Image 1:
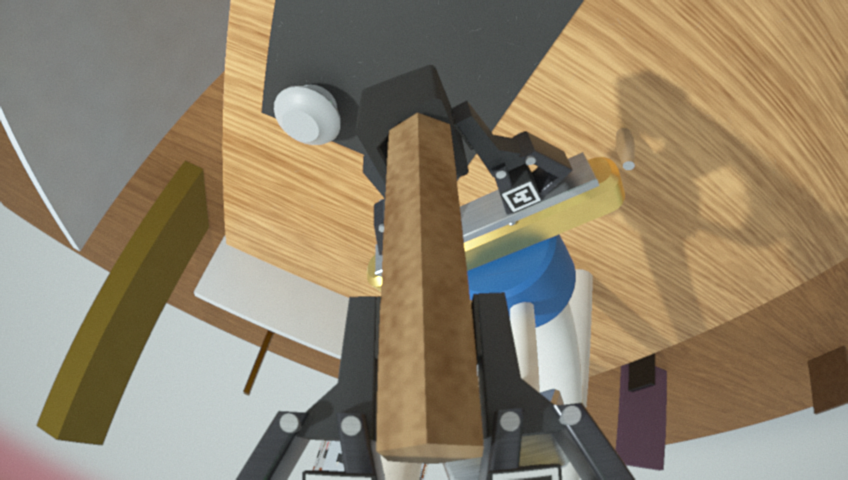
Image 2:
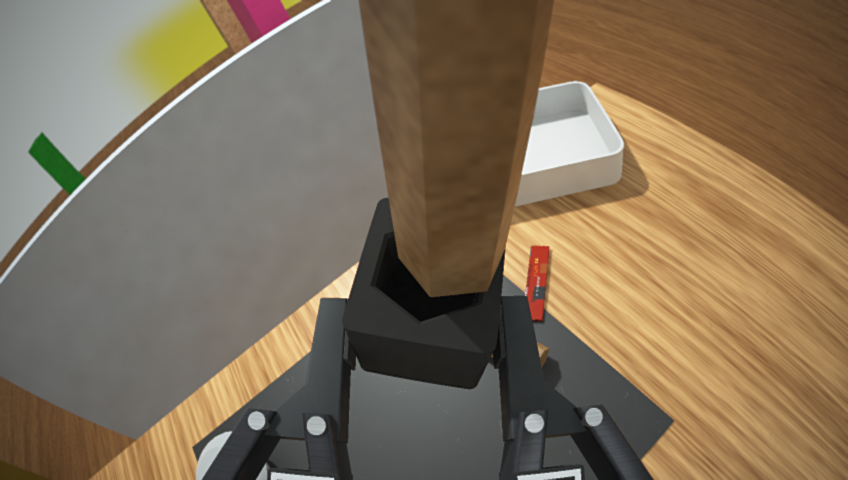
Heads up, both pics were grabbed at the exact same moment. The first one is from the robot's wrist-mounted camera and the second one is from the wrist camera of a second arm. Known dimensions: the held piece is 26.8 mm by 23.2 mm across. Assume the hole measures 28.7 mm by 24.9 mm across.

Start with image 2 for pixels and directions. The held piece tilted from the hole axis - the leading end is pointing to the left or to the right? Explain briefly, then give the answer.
Leading end at (452, 252)
50 mm back along its center line: (458, 81)
If it were straight, that would be at (471, 76)
The difference has a component of 13.3 px to the left
At about 6.43 px/mm, that's 13.3 / 6.43 = 2.1 mm
Its rear end leans asin(2.1 / 50) = 2° that way, so its leading end points to the right
Final answer: Right
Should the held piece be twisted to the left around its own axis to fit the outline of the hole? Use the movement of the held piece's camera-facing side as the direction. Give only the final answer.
No
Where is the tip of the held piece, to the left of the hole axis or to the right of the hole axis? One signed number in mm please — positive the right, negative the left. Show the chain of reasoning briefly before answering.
Leading end at (452, 252), hole at (431, 267)
Gap along the axis ≈ 1.2 mm
Pushed straight in, it lands at (452, 254)
Its miss has a component of 20.0 px to the right
Scale that way ≈ 4.06 px/mm
Offset = 20.0 / 4.06 = 4.9 mm
Final answer: 4.9
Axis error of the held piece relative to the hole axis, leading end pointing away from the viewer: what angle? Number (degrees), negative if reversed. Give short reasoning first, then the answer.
If it were straight, the held piece would be seen about 33° from end-on
It's seen about 32° from end-on
Its rear end leans 33 - 32 = 1° toward the viewer, so its leading end points away from the viewer
Final answer: 1
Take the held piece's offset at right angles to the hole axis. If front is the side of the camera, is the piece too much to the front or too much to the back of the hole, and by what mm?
Too much to the back, 4.1 mm.
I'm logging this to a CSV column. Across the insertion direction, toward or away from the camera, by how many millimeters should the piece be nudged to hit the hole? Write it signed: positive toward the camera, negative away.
4.1
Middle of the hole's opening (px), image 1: (414, 151)
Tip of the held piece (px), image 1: (421, 141)
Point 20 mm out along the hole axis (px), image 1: (416, 183)
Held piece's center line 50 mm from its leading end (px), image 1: (424, 238)
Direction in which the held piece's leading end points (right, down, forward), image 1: [-0.03, -0.77, 0.64]
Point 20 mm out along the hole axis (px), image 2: (433, 216)
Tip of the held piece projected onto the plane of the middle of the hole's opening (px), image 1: (421, 139)
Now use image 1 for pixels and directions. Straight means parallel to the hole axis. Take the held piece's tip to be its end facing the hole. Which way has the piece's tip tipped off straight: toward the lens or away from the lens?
Toward the lens, by 3°.
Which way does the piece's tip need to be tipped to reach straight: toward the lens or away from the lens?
Away from the lens, by 3°.
